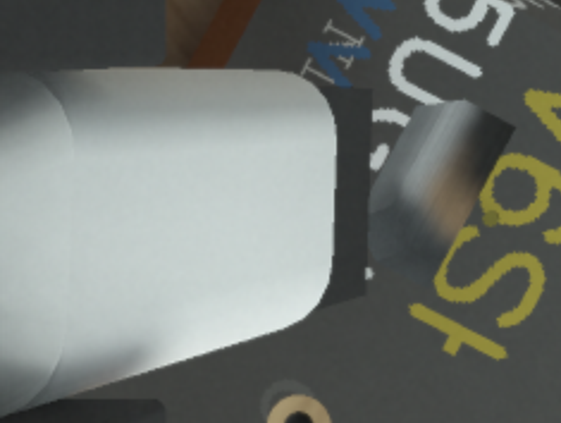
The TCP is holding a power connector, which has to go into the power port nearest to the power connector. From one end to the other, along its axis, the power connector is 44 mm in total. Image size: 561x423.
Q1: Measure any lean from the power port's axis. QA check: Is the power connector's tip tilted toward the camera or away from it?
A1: The tip is tilted 6° toward the camera.

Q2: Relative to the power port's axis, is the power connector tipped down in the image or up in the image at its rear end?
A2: up

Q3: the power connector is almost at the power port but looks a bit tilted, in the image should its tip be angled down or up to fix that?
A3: its tip should be angled up.

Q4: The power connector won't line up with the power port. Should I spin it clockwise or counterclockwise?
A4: Spin it 29° clockwise.

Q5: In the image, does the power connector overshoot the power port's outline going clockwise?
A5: No.

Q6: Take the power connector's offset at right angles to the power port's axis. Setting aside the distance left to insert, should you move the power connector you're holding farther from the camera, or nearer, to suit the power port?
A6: Nearer

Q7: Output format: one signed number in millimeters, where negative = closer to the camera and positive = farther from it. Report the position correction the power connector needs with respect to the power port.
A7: -4

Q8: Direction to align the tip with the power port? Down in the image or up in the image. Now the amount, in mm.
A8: 4 mm down

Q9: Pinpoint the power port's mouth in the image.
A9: (429, 185)

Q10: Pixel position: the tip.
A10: (322, 189)

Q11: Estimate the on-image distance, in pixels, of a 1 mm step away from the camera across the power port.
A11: 7.8

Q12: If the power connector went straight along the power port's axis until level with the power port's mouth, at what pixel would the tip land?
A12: (386, 169)

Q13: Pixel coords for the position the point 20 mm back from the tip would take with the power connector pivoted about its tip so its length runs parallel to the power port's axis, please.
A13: (199, 227)
